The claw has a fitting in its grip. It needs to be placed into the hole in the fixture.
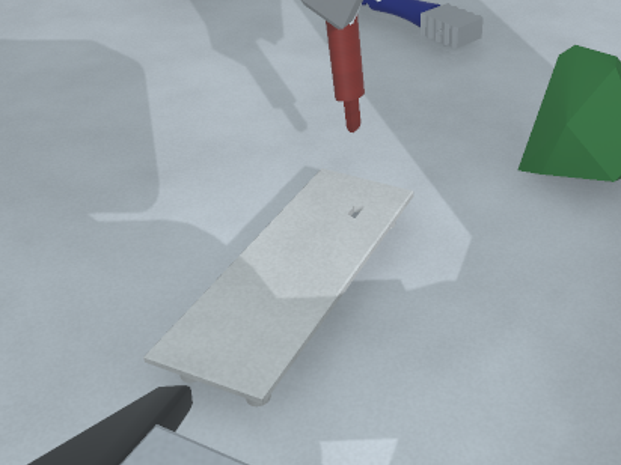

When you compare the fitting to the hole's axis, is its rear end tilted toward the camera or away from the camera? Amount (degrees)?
away, 10°
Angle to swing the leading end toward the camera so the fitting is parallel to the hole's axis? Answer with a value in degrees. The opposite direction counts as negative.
-10
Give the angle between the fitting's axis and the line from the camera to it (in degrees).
70°
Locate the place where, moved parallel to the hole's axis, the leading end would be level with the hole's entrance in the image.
(356, 181)
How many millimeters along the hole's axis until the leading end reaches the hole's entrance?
15.0 mm
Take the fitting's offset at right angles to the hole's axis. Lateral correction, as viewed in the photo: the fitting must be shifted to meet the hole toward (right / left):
Left
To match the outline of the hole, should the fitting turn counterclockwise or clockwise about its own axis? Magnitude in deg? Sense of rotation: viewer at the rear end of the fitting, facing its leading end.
Can't tell exactly from this view: somewhere between 19° clockwise and 12° counterclockwise. A closer look or another angle would help.
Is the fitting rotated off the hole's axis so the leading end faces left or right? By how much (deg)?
right, 3°
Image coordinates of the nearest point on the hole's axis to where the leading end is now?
(352, 158)
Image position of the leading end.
(353, 130)
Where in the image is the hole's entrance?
(355, 211)
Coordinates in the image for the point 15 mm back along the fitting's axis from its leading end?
(347, 68)
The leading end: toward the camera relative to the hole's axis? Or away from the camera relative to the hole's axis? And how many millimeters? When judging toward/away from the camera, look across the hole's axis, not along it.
away, 12.9 mm
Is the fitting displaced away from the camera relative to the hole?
Yes
